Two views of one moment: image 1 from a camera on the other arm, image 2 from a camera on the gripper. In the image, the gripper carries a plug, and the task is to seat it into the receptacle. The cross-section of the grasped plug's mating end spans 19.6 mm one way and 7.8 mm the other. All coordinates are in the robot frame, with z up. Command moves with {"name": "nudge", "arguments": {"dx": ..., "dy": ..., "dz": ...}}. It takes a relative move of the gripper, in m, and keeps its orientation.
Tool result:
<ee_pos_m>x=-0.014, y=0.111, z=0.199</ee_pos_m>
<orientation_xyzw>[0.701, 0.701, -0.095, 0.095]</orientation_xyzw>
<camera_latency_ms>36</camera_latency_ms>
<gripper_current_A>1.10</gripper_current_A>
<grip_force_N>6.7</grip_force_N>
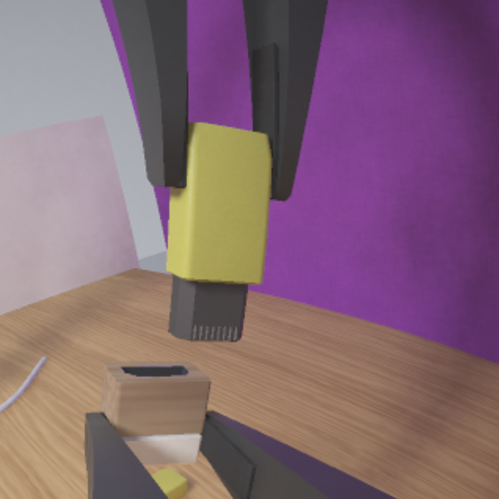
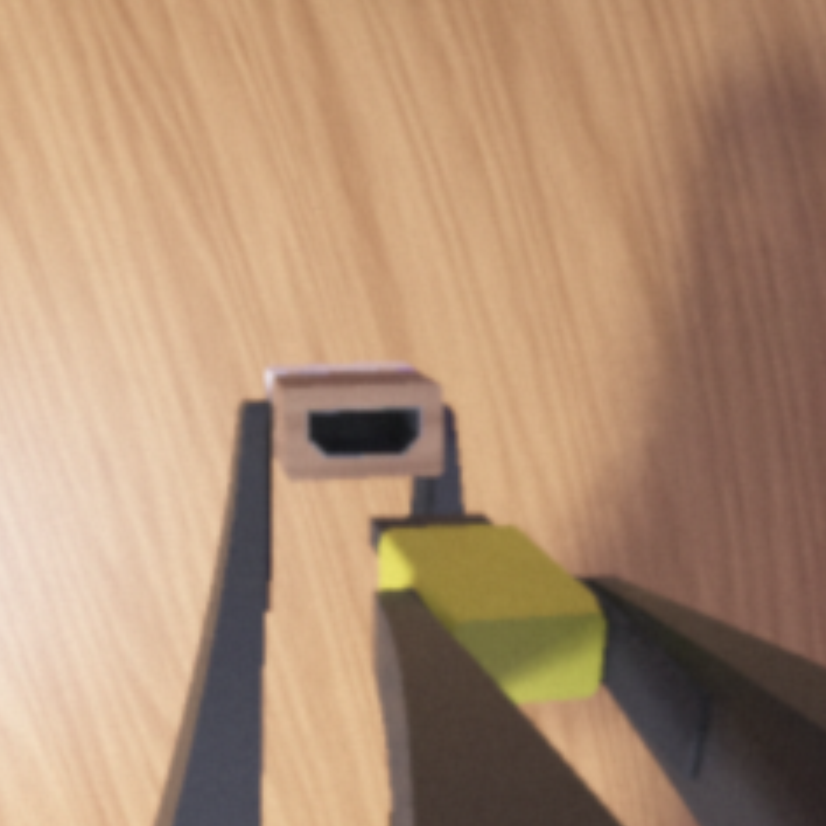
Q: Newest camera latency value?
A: 36 ms
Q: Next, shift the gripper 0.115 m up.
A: {"name": "nudge", "arguments": {"dx": 0.000, "dy": 0.000, "dz": 0.115}}
